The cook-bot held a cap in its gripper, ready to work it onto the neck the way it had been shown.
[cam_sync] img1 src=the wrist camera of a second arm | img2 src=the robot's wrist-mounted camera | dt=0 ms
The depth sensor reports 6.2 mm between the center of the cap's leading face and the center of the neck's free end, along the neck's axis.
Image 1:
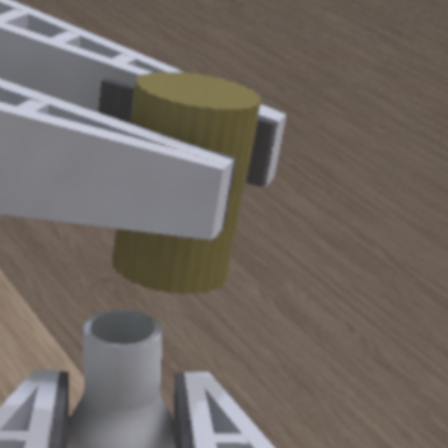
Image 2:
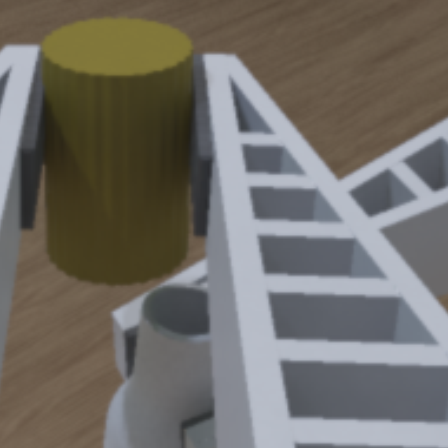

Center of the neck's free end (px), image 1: x=122, y=327
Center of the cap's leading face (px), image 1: x=169, y=268
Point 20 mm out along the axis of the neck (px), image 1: x=124, y=201
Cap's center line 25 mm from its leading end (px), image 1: x=196, y=104
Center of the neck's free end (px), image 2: x=188, y=310
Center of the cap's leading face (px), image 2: x=117, y=247
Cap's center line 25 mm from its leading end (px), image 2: x=117, y=62
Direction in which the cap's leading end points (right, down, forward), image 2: [-0.01, 0.91, 0.41]
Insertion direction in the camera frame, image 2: [-0.11, 0.87, 0.48]
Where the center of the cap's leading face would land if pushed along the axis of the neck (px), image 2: x=113, y=287
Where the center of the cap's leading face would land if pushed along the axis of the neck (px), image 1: x=167, y=305

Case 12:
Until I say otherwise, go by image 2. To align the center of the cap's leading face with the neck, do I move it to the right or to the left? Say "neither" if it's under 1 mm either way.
Right

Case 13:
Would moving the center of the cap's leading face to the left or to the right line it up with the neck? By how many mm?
Right, 10 mm

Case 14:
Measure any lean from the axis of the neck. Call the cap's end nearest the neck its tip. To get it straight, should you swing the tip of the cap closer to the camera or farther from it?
farther

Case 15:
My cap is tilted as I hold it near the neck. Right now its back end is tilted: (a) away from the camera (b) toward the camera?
a

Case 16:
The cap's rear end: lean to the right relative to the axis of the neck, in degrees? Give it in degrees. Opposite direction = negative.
-6

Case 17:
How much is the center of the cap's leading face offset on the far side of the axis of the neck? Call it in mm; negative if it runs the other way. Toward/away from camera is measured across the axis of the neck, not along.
3

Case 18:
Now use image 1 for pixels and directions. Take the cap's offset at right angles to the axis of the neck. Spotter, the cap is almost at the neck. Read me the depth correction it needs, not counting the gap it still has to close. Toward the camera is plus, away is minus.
+7 mm
